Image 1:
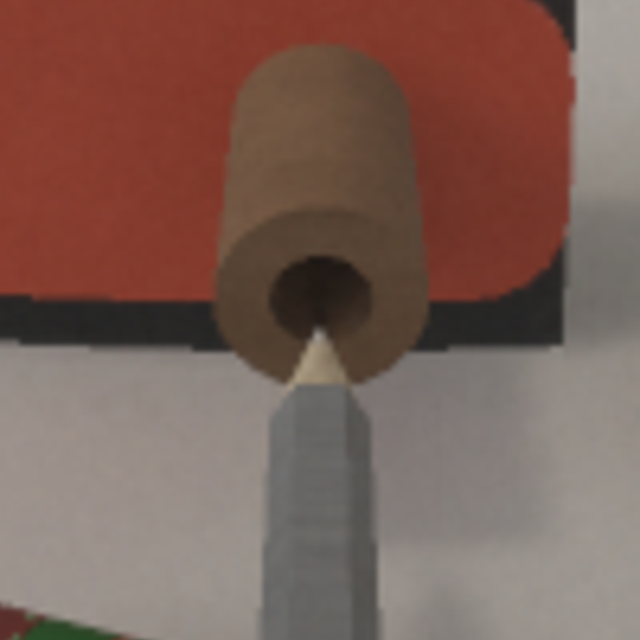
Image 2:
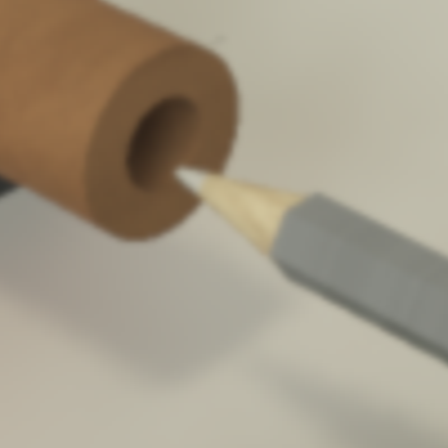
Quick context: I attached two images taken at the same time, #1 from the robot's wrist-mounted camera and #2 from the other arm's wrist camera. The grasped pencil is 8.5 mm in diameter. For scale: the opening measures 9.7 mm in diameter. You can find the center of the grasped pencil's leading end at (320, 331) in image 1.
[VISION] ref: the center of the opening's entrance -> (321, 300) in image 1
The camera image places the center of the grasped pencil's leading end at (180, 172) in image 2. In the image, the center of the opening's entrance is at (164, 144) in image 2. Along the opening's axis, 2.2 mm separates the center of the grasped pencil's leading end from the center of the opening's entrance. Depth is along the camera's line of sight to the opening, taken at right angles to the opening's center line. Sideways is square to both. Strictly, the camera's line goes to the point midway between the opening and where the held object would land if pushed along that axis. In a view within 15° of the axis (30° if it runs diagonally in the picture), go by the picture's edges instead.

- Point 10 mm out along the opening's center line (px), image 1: (321, 352)
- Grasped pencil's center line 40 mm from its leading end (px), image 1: (320, 582)
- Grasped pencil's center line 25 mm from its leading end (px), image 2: (375, 273)
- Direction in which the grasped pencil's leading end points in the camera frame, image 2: [-0.75, -0.32, 0.57]
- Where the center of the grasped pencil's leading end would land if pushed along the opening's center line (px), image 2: (164, 164)
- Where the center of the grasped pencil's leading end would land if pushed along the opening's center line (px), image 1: (320, 320)
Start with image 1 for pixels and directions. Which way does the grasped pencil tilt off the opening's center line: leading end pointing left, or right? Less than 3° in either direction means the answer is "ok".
ok
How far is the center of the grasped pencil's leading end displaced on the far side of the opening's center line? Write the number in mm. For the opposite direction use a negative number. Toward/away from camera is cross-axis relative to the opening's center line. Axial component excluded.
2
